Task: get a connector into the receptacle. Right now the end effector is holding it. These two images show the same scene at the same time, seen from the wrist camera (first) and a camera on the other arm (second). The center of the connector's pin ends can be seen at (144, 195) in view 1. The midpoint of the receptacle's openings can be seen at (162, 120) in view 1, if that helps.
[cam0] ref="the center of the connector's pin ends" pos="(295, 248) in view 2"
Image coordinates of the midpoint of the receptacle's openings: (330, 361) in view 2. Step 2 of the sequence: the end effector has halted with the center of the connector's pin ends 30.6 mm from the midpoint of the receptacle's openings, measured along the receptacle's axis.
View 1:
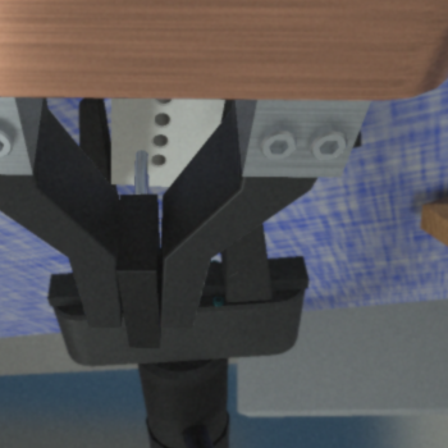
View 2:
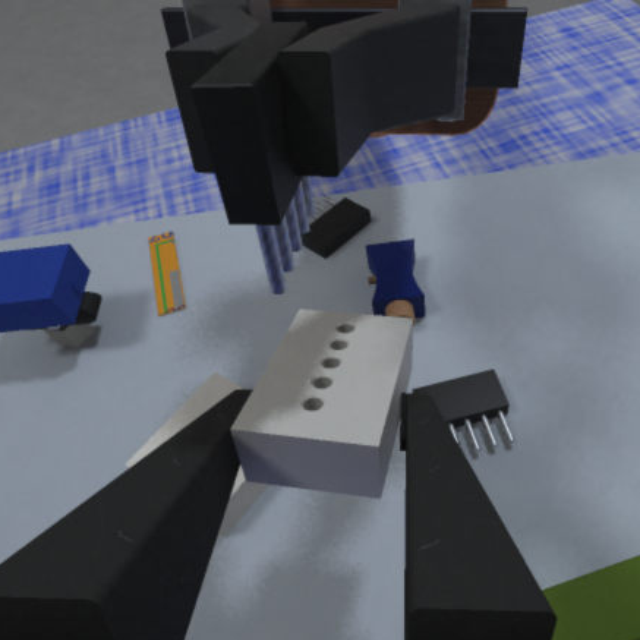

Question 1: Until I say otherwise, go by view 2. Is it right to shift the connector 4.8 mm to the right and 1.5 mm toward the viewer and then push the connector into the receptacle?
No. Swing the connector's tail end 2° to the right and 4° away from the viewer, pivoting on its leading end. Roll it 5° clockwise, as seen from its tail end. Then make that move, and slide it straight in.

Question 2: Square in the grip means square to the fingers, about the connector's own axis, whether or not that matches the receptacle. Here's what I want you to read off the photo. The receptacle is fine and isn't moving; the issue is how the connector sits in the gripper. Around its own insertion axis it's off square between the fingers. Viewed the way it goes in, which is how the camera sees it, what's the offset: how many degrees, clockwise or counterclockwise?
3 degrees counterclockwise

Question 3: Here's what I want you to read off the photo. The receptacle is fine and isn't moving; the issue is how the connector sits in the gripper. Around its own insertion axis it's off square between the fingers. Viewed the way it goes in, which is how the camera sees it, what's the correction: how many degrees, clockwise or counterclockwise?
3 degrees clockwise
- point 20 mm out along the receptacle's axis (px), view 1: (162, 168)
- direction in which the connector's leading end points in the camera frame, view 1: [0.02, -0.92, 0.40]
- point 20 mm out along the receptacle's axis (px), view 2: (323, 292)
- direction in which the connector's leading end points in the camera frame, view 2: [0.04, 0.70, 0.71]
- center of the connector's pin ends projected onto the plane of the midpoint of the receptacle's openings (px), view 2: (311, 360)
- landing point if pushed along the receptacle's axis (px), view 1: (145, 120)

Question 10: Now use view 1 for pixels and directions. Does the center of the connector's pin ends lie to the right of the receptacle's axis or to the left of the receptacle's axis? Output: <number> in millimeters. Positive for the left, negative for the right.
5.1

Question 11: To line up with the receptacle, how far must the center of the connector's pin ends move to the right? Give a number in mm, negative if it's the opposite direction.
5.1
